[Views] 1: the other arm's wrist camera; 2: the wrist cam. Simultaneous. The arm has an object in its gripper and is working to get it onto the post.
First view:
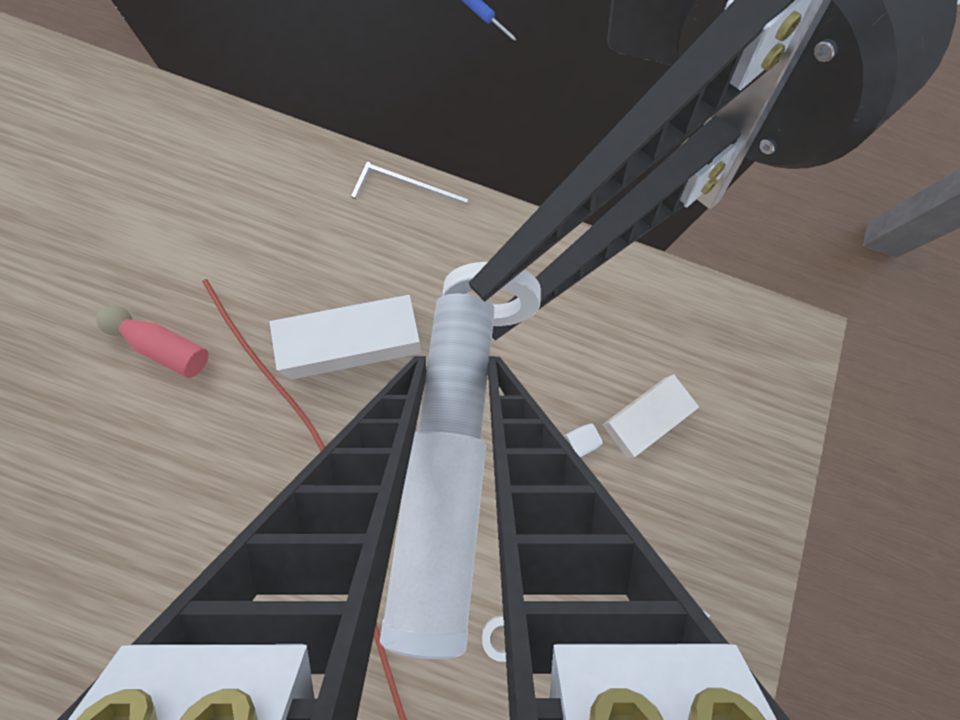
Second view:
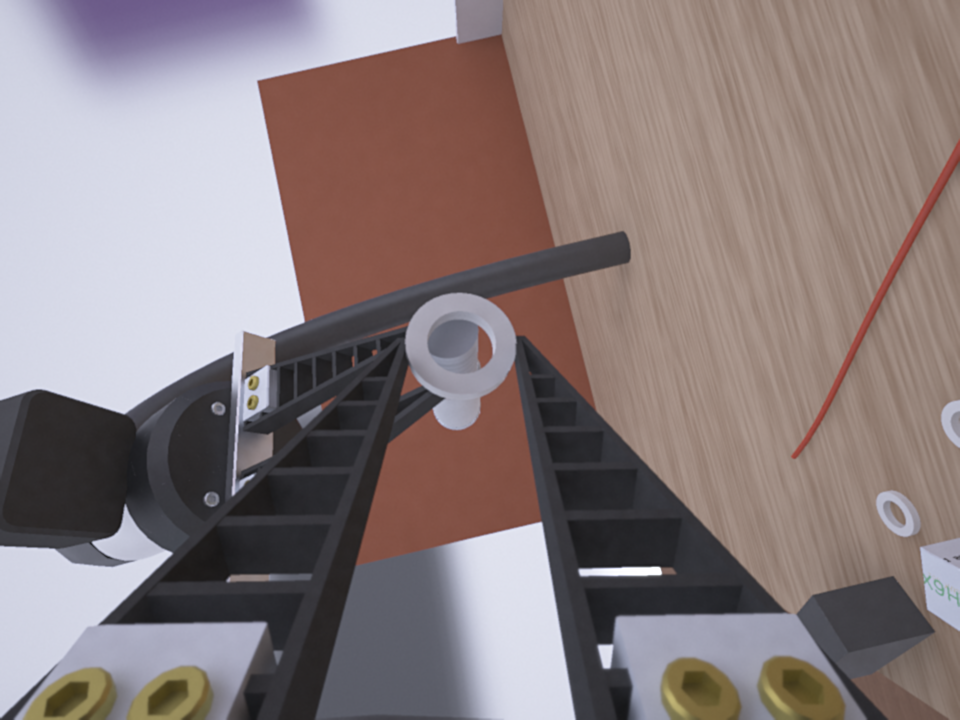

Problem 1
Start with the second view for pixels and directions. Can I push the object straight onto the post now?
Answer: Not yet. Tilt the object's back end 6 deg left and 2 deg to the near side, pivoting on its leading end. Shift the object 0.3 cm left and 0.6 cm to the far side. Then push it straight on.
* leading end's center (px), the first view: (490, 303)
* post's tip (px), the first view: (465, 306)
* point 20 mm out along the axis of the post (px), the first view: (474, 238)
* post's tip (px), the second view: (447, 329)
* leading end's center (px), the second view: (460, 349)
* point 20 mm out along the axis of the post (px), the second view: (443, 293)
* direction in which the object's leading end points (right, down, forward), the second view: [-0.11, 0.38, 0.92]
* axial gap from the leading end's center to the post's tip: 0.2 cm
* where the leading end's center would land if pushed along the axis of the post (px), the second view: (460, 352)
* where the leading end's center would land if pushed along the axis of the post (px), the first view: (490, 312)
